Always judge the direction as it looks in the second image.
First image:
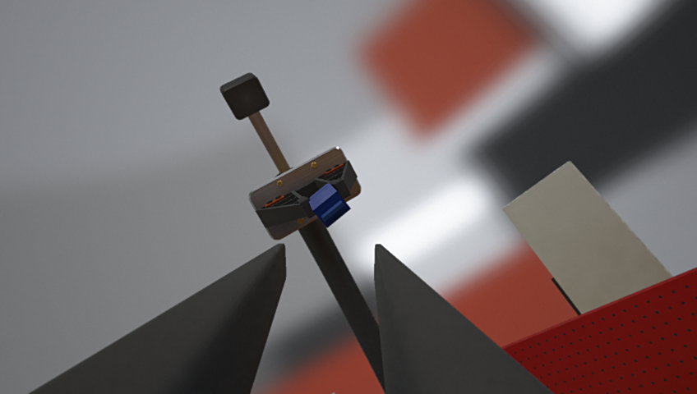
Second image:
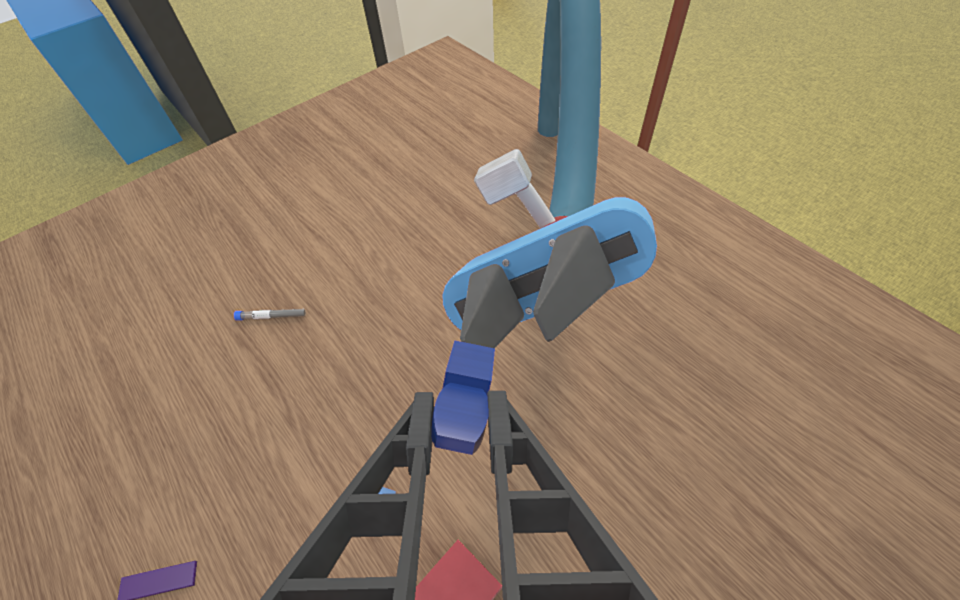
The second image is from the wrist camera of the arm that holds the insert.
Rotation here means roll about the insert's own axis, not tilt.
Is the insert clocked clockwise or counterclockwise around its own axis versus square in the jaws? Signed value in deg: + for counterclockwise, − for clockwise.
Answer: -11

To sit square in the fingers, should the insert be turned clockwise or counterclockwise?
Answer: Counterclockwise
